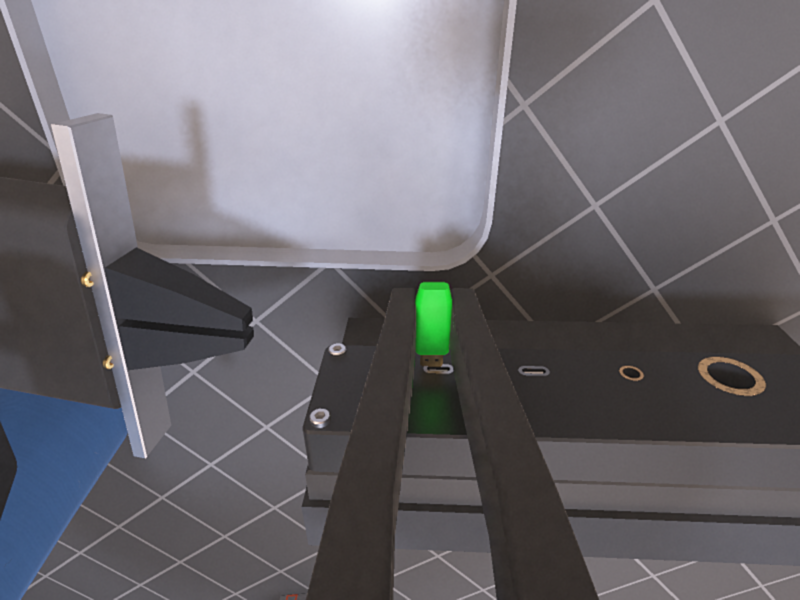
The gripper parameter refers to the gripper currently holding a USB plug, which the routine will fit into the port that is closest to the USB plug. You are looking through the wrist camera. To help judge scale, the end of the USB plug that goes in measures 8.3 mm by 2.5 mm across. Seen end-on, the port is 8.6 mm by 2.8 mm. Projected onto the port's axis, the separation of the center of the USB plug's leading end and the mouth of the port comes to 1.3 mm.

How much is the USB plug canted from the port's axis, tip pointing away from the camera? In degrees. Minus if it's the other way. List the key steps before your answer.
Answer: If it were straight, the USB plug would be seen about 51° from end-on
It's seen about 47° from end-on
Its back end leans 51 - 47 = 4° toward the camera, so its tip points away from the camera
Answer: 4
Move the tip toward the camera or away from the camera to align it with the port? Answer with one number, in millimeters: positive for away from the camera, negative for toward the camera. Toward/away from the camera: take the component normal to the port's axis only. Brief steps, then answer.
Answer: Tip at (431, 364), port at (438, 368)
Gap along the axis ≈ 1.3 mm
Pushed straight in, it lands at (431, 367)
Its miss has a component of 1.2 px away from the camera
Scale that way ≈ 1.75 px/mm
Offset = 1.2 / 1.75 = 0.7 mm
Answer: -0.7
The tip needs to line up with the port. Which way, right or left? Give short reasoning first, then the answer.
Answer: Tip at (431, 364), port at (438, 368)
Gap along the axis ≈ 1.3 mm
Pushed straight in, it lands at (431, 367)
Its miss has a component of 7.2 px left
Scale that way ≈ 2.73 px/mm
Offset = 7.2 / 2.73 = 2.6 mm
Answer: right
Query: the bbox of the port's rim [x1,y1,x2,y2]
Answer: [426, 366, 450, 371]
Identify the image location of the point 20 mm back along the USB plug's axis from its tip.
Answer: (433, 321)
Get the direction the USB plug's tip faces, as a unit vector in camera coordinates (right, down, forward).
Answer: [0.01, 0.81, 0.58]
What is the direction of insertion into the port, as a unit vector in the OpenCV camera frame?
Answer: [0.02, 0.85, 0.52]
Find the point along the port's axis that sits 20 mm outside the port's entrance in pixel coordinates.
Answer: (440, 323)
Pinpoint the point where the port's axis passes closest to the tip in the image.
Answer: (438, 366)
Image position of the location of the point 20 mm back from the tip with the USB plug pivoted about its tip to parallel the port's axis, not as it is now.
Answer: (432, 319)
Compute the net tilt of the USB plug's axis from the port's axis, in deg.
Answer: 4°
